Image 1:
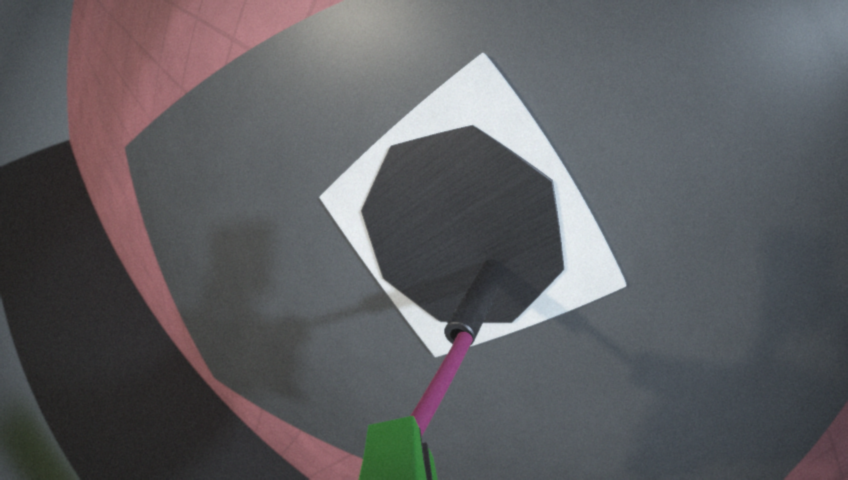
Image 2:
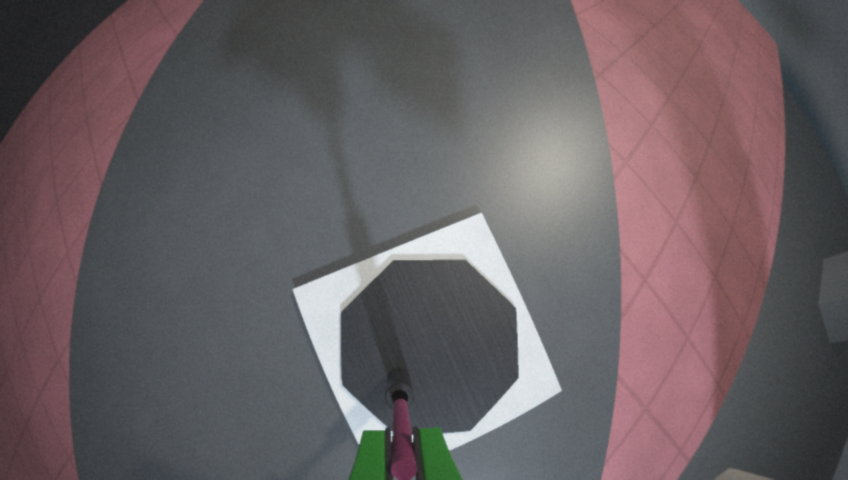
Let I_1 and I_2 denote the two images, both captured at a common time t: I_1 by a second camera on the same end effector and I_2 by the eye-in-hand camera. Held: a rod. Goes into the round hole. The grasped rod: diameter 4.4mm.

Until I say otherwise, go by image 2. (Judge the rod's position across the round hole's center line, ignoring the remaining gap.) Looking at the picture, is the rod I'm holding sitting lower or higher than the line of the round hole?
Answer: lower
